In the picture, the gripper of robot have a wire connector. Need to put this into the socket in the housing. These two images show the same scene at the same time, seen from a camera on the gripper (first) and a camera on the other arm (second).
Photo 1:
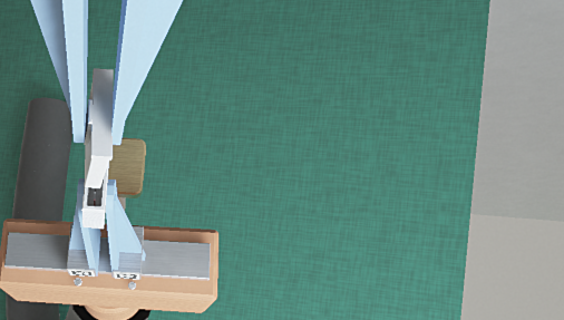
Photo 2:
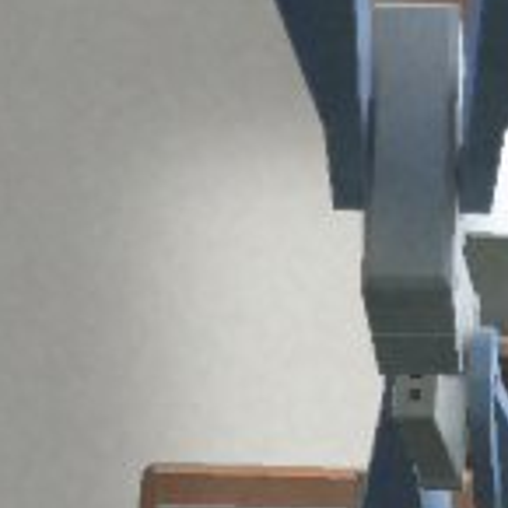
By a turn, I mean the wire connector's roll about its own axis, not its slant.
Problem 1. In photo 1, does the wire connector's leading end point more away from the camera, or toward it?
away

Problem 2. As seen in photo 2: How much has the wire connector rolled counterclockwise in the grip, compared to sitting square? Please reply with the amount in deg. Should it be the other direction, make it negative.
-2
